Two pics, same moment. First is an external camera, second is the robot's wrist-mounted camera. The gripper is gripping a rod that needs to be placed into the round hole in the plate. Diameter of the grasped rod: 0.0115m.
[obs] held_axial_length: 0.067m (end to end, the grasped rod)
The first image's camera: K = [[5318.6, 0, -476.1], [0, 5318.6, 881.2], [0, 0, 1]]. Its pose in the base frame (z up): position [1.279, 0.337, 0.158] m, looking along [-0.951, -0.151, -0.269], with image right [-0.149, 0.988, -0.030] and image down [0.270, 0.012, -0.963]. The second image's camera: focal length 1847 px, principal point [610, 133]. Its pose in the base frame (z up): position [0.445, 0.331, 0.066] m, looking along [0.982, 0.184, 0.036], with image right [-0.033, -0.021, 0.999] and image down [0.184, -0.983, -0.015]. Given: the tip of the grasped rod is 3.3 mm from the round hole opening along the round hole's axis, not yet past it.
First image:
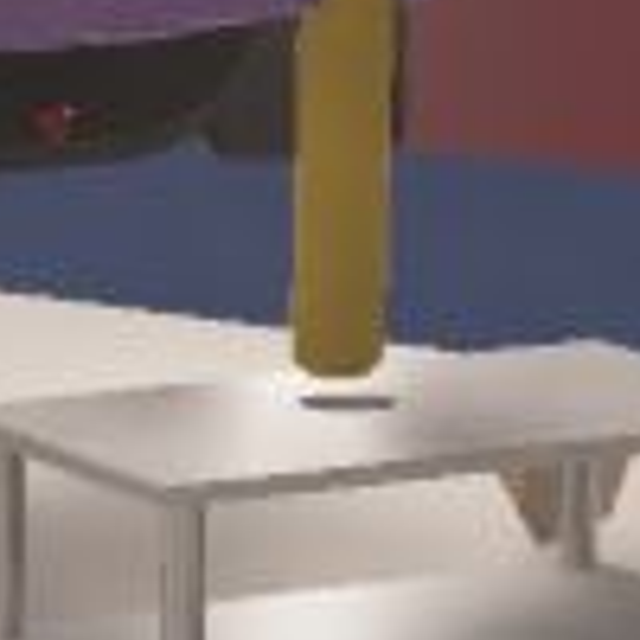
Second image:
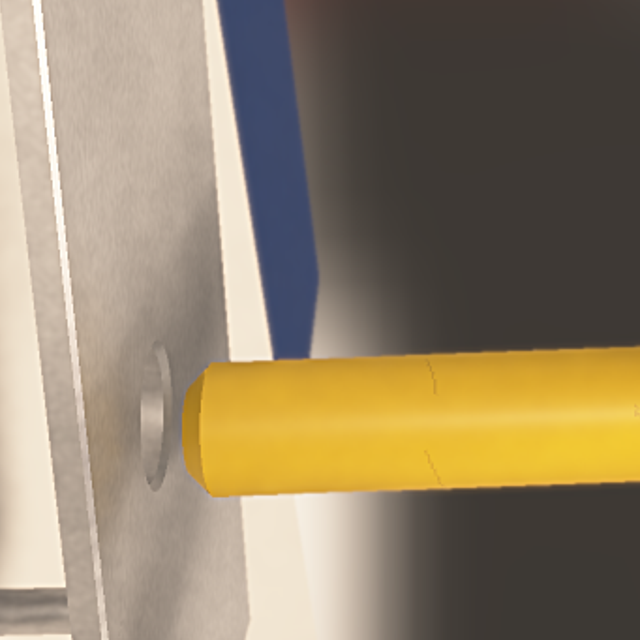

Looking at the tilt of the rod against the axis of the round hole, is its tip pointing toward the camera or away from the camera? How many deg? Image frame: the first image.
Toward, 1°
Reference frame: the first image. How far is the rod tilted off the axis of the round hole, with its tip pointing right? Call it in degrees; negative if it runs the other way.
-1
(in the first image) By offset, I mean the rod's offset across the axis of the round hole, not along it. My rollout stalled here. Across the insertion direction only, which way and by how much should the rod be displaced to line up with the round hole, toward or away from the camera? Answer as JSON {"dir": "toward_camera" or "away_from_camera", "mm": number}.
{"dir": "toward_camera", "mm": 1.2}
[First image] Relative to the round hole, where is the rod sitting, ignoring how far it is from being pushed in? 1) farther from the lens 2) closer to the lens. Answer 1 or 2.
1
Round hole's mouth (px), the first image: [347, 402]
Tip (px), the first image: [336, 375]
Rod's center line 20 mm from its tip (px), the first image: [341, 217]
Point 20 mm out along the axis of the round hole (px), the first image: [349, 244]
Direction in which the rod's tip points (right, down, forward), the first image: [0.01, 0.97, 0.25]
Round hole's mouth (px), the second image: [156, 415]
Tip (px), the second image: [191, 430]
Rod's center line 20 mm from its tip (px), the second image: [423, 421]
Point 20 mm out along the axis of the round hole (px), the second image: [387, 410]
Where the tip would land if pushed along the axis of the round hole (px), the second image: [153, 430]
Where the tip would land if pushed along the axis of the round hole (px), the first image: [336, 400]
